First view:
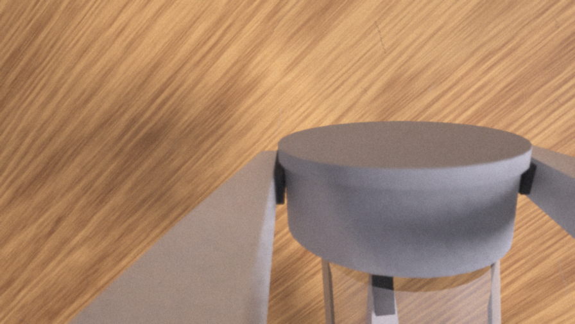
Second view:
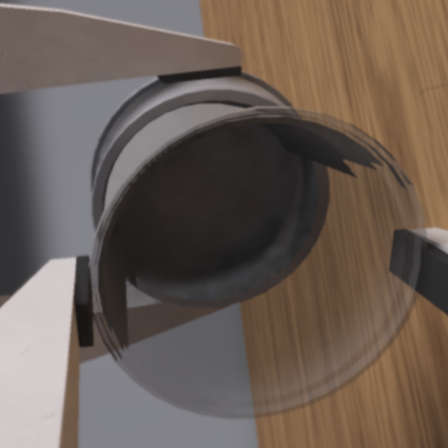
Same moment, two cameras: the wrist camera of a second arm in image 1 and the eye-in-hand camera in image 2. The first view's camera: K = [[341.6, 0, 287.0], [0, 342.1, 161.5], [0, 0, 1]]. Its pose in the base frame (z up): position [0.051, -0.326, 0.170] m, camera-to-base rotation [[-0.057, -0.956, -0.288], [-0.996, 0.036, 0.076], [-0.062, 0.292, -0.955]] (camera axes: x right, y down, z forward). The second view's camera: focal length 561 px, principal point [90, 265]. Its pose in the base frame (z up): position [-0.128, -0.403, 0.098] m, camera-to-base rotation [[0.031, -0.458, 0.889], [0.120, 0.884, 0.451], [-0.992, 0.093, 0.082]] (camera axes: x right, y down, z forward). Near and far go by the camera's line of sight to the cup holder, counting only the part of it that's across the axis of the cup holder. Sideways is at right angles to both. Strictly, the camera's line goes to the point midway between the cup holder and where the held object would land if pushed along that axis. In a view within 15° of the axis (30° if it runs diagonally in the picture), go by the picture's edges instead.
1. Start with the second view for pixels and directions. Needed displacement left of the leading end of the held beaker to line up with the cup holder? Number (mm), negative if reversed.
-1.0
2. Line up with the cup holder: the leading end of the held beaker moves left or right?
right
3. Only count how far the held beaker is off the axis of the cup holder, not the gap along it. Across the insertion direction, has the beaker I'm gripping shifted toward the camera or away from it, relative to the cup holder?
It has shifted toward the camera.
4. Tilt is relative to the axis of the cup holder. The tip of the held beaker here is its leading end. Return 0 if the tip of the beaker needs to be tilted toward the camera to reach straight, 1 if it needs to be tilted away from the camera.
0
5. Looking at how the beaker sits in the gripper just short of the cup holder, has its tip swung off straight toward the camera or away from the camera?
Its tip has swung 4° away from the camera.
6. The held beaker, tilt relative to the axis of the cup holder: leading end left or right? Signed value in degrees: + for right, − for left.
-6
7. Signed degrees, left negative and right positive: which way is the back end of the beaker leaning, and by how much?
+6°
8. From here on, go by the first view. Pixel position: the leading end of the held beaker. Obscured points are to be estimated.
[402, 234]
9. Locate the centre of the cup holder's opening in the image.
[390, 219]
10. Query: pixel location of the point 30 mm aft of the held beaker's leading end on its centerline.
[406, 317]
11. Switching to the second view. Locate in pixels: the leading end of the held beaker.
[202, 203]
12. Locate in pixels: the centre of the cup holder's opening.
[208, 208]
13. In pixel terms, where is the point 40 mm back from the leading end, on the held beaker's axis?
[244, 264]
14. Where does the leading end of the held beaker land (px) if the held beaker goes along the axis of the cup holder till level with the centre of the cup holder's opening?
[200, 197]
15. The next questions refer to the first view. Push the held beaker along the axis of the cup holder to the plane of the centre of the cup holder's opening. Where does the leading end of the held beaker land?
[402, 221]
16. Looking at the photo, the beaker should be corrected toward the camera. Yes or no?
No
